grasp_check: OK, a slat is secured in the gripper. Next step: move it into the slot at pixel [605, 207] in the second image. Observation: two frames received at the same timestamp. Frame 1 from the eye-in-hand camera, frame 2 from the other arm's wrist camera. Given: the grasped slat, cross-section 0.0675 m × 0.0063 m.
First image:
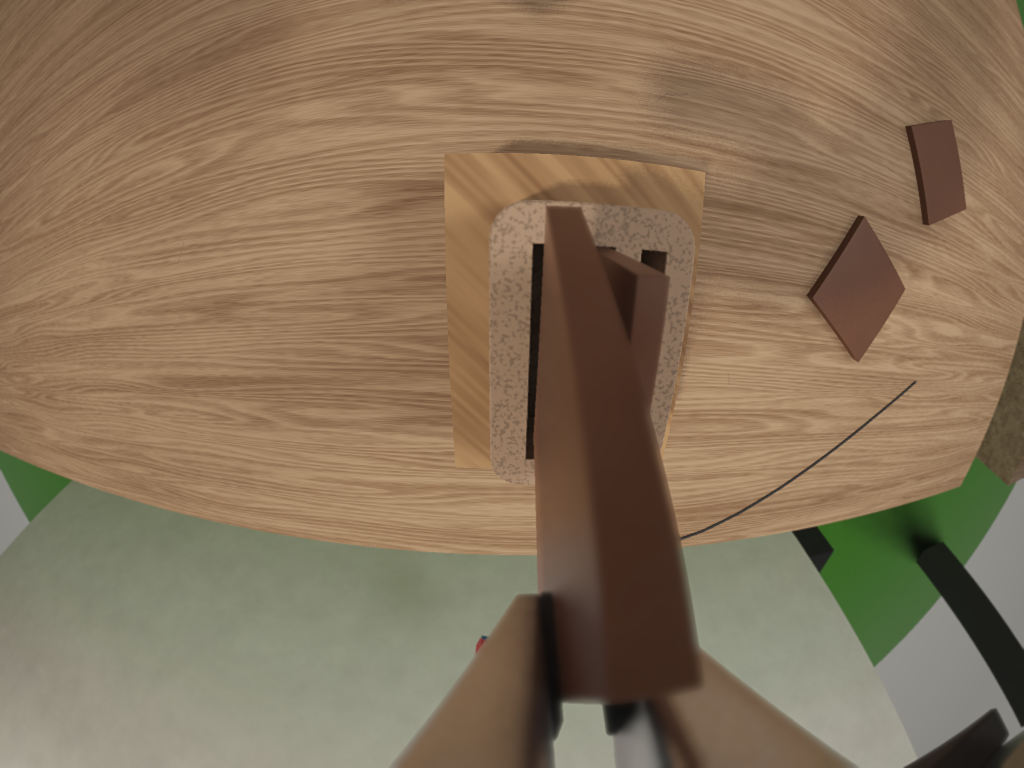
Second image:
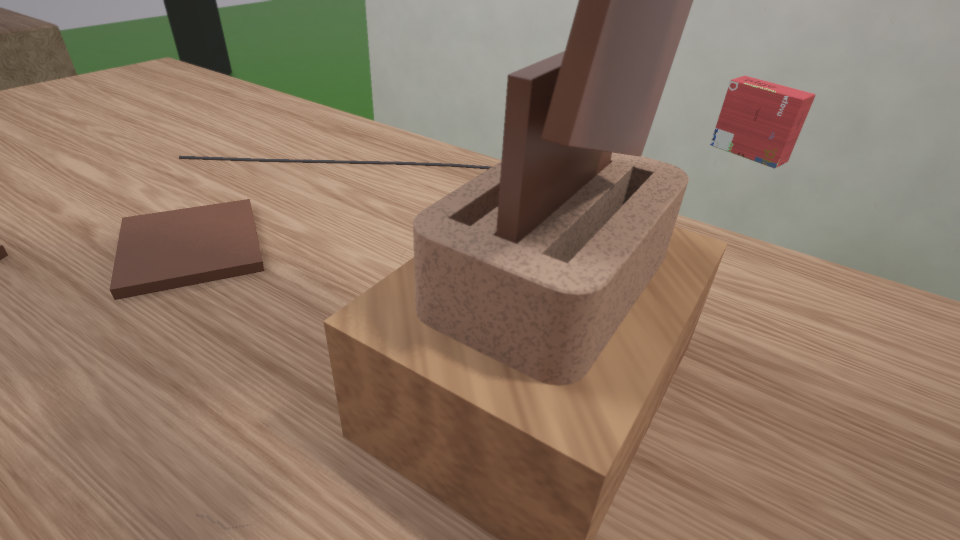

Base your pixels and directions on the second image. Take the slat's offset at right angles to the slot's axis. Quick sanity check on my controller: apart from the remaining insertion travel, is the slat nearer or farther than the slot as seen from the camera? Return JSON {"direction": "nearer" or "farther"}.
{"direction": "nearer"}

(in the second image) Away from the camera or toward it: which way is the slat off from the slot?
toward

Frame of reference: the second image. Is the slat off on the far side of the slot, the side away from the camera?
No

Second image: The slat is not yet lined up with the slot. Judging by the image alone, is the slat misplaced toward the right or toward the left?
Toward the left

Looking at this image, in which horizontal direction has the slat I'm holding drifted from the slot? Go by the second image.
To the left.

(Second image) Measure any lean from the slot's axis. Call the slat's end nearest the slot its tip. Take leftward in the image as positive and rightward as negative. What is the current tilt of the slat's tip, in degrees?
6°

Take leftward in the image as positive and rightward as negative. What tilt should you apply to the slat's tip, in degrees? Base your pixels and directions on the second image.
-6°

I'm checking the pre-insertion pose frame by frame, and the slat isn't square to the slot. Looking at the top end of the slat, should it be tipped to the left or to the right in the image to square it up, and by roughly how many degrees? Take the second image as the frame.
To the left, about 6°

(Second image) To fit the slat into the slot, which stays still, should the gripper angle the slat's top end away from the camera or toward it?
Angle the top end 20 degrees toward the camera.
